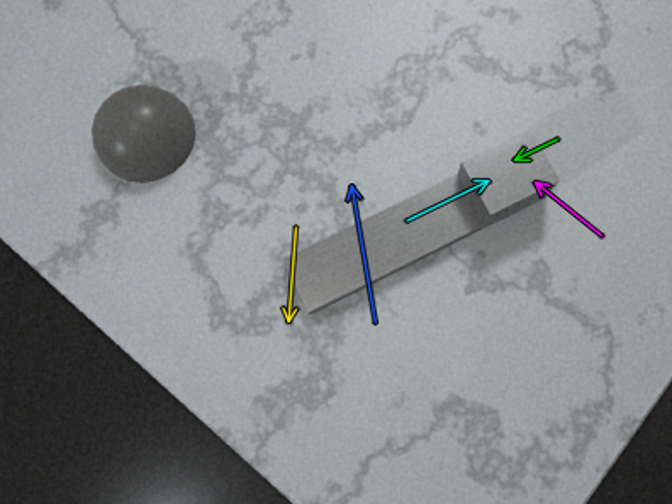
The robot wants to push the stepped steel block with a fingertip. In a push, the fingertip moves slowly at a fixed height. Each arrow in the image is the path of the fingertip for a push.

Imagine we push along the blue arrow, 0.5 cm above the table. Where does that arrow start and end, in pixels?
From (375, 322) to (351, 186)

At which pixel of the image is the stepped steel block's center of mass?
(449, 209)

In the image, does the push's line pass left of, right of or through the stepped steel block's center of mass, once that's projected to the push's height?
Left of it

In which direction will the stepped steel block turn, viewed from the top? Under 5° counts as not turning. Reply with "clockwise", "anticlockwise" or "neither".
clockwise
